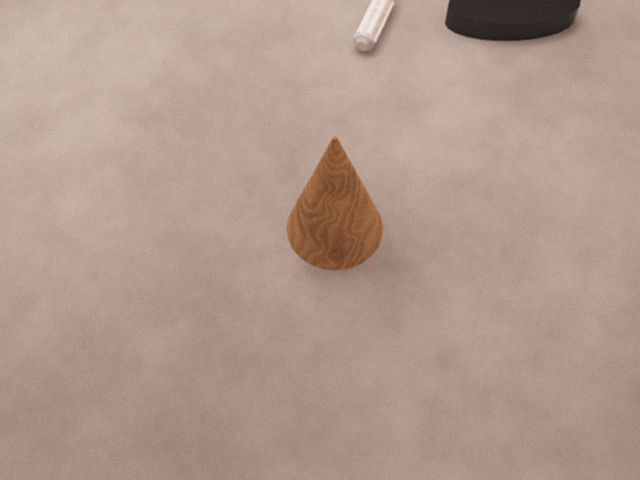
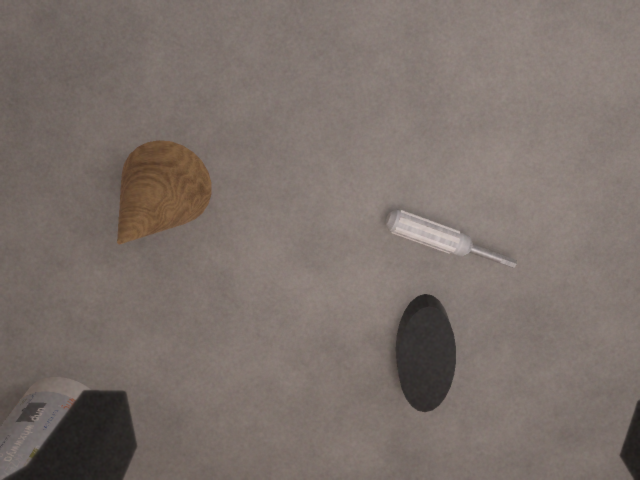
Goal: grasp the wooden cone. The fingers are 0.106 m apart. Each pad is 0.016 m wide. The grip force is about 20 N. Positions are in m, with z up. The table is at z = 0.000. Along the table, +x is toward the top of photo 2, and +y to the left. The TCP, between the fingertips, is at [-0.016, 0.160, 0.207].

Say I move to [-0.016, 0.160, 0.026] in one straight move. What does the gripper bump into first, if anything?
Nothing

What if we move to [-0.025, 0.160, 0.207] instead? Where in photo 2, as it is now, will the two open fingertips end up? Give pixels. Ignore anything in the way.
[138, 451] and [617, 460]

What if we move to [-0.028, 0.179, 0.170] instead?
[117, 354] and [484, 360]

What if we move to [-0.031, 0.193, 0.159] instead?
[86, 340] and [428, 345]
